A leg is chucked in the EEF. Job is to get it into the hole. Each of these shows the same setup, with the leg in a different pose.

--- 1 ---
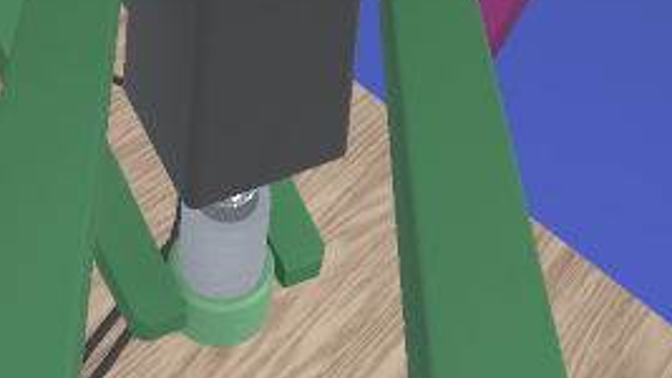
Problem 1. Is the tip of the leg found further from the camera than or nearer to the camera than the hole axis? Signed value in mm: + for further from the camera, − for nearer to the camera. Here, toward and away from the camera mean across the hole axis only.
0.0

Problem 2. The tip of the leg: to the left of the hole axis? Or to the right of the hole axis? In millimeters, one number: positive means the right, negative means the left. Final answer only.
0.0

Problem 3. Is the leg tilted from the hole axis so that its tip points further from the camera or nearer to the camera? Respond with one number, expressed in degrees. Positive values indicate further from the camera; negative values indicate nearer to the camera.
0

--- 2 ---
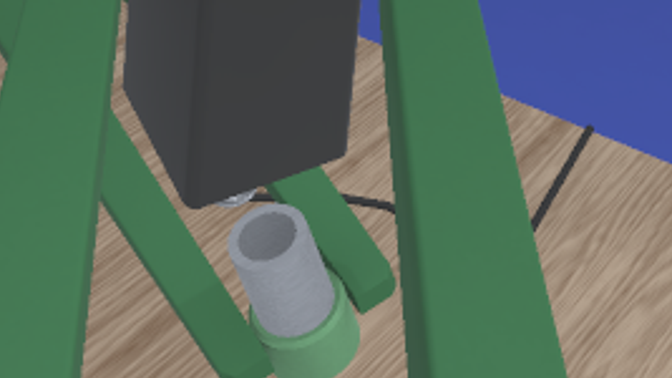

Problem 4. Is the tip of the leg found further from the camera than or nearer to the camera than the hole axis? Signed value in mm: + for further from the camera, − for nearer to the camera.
-6.3

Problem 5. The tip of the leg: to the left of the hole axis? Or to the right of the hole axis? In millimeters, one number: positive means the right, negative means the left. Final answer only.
-2.1

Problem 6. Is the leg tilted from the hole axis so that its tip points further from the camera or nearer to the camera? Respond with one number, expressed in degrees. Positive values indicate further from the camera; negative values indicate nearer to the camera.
12
